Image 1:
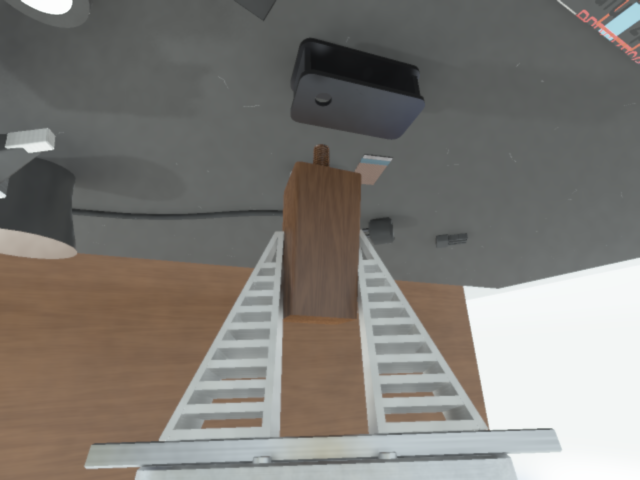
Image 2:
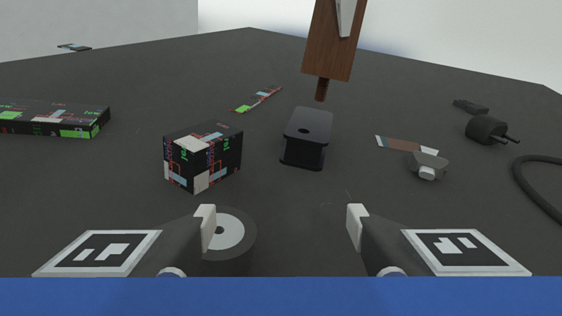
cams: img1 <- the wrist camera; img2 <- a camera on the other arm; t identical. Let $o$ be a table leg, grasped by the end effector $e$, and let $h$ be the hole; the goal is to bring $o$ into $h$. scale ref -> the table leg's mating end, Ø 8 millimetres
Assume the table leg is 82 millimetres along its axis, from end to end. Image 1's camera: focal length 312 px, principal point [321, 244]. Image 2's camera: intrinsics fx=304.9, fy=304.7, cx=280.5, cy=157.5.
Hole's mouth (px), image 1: [323, 99]
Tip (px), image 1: [321, 148]
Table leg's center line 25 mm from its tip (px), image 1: [320, 193]
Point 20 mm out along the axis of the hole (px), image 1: [324, 132]
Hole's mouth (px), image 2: [303, 131]
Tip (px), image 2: [319, 100]
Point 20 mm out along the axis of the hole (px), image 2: [308, 104]
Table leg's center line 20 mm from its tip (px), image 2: [325, 71]
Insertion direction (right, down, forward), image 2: [-0.14, 0.86, 0.49]
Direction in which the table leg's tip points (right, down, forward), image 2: [-0.14, 0.83, 0.53]
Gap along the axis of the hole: 24.5 mm
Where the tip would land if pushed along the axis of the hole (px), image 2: [312, 132]
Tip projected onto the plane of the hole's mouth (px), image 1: [320, 109]
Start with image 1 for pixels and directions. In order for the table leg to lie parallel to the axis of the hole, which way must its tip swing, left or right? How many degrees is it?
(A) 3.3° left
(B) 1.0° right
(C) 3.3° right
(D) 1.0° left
A
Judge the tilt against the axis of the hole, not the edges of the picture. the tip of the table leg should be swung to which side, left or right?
left
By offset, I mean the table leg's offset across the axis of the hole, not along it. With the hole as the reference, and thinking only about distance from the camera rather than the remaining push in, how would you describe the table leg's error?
Further from the camera than the target
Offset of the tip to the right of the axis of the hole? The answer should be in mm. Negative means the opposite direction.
-1.8
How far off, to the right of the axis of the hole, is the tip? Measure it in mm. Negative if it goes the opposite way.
-1.8
